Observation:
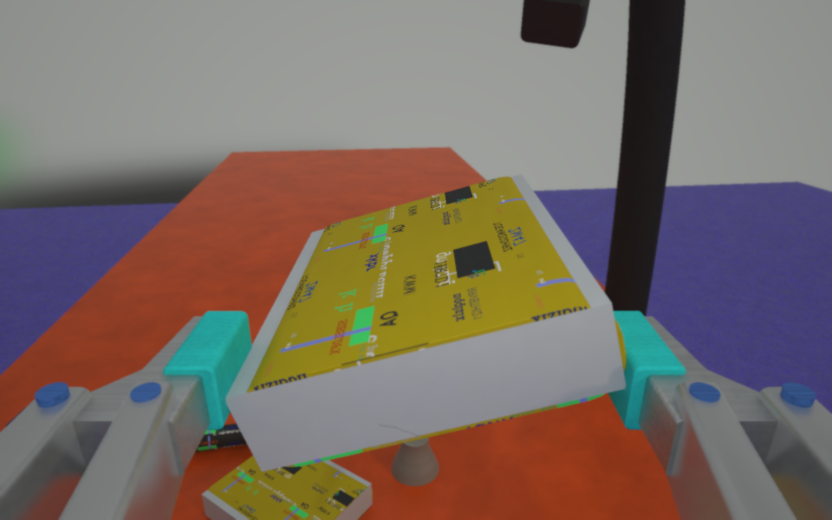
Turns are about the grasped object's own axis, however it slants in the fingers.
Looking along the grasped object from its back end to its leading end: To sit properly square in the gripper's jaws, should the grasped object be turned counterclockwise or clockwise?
Clockwise
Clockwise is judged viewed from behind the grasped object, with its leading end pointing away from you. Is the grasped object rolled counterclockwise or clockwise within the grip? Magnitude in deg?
Counterclockwise, 16.2 deg
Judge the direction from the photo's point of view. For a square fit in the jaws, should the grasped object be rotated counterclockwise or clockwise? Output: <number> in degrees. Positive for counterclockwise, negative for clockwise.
-16.2
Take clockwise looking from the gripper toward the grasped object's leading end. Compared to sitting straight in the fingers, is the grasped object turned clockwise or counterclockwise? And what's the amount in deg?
Counterclockwise, 16.2 deg
